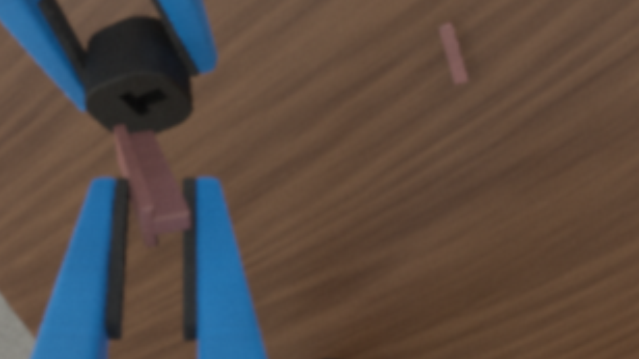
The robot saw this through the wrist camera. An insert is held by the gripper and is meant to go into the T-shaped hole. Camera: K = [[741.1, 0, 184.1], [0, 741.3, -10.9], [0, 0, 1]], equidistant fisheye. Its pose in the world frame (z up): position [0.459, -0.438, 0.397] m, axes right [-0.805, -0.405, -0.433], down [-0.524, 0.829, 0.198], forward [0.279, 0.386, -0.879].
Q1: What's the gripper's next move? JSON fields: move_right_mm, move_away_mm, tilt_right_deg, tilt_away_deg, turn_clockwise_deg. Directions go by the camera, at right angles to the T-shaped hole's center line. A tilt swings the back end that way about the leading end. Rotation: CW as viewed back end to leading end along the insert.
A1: {"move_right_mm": 2.6, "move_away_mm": 1.8, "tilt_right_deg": -9, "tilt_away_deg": 31, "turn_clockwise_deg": -29}

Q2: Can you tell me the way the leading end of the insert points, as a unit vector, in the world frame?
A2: [0.55, 0.28, -0.79]

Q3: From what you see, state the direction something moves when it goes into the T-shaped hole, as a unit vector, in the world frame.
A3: [0.61, -0.27, -0.74]

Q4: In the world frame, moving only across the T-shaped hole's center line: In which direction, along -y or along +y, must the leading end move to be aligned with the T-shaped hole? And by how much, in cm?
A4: 0.1 cm +y

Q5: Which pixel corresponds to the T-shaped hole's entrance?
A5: (146, 99)

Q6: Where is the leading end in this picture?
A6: (134, 139)

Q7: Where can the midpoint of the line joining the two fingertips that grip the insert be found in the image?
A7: (156, 185)

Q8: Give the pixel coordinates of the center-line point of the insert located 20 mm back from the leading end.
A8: (152, 186)

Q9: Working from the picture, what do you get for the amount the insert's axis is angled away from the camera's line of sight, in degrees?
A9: 26

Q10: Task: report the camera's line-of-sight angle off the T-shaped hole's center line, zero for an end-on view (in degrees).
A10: 52

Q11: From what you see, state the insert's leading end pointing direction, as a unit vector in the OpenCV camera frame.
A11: [-0.22, -0.22, 0.95]

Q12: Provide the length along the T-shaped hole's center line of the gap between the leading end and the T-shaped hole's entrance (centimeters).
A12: 1.1

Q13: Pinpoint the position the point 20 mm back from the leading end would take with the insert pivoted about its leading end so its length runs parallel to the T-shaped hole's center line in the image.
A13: (136, 230)

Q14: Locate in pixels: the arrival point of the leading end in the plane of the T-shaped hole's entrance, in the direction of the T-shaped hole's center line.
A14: (133, 94)
